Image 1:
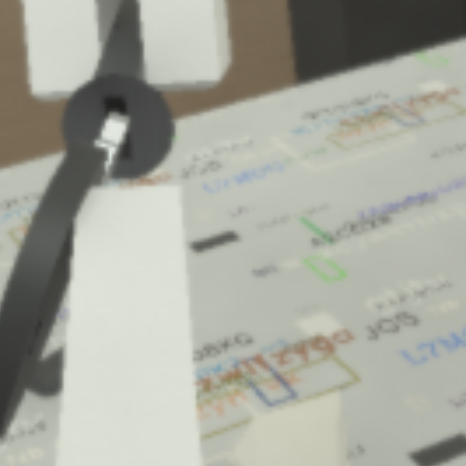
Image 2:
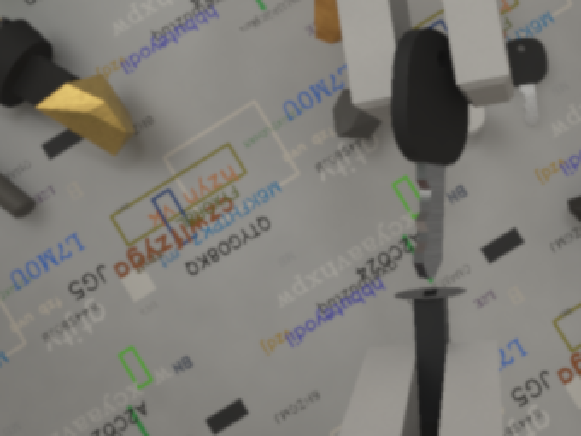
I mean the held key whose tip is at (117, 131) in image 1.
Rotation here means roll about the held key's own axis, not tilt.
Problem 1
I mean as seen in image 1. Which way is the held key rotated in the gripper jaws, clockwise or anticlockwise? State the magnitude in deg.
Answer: Clockwise, 19°
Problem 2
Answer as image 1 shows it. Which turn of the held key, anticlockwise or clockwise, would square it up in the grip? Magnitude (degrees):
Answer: Anticlockwise, 19°
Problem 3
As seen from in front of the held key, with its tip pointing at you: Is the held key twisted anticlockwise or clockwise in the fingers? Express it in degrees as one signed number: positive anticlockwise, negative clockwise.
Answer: 19
